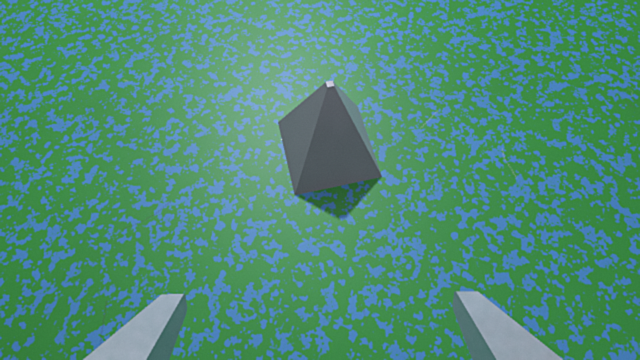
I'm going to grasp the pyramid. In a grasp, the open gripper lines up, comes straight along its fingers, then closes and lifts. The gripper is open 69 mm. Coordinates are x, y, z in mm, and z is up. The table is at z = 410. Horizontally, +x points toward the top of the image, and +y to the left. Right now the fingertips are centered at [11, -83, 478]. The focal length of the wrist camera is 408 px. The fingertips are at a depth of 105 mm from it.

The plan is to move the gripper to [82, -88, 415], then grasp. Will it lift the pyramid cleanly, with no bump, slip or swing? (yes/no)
no
